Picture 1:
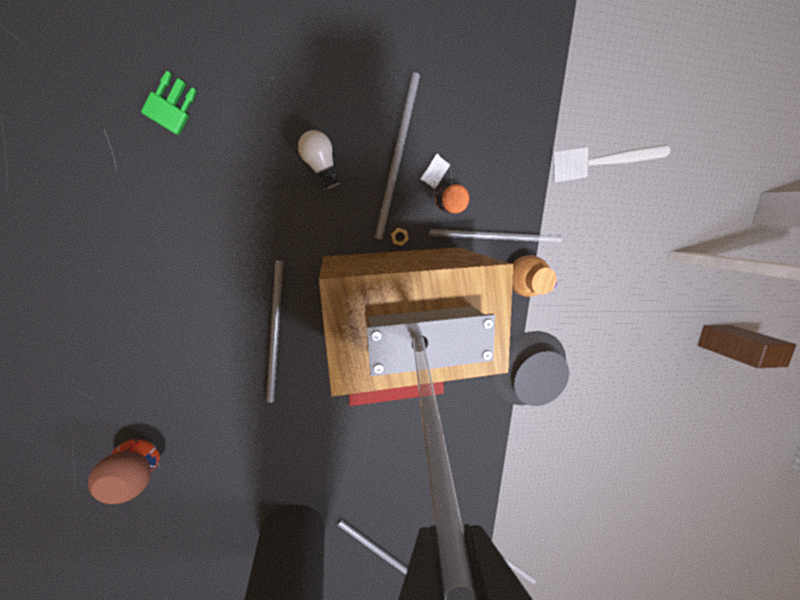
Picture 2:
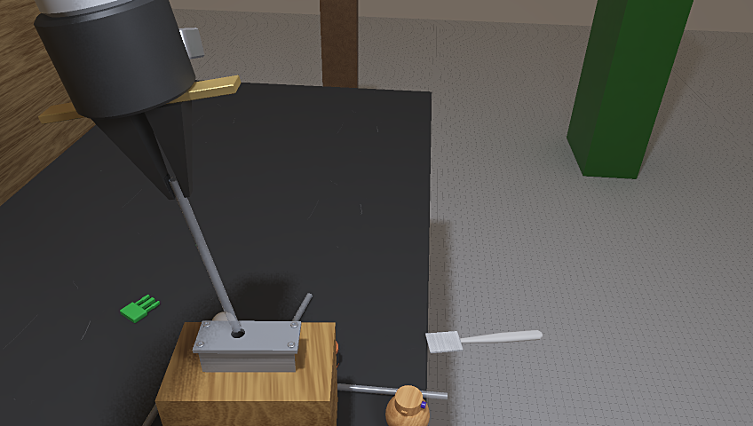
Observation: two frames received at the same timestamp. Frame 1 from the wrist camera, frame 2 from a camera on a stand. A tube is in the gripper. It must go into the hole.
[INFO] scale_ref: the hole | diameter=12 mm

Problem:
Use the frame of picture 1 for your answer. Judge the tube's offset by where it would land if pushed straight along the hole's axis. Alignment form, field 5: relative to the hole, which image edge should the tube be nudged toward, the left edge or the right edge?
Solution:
Right edge
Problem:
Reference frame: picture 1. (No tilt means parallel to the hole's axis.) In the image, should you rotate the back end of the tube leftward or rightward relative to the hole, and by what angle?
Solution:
Rightward, 10°
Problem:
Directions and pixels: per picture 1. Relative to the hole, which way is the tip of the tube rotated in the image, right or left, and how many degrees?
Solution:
Right, 10 degrees
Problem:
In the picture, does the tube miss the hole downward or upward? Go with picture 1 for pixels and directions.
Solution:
It misses upward in the picture.
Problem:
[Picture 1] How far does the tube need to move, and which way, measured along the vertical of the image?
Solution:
3.1 mm toward the bottom
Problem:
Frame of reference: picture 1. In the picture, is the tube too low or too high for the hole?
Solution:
It's too high in the picture.
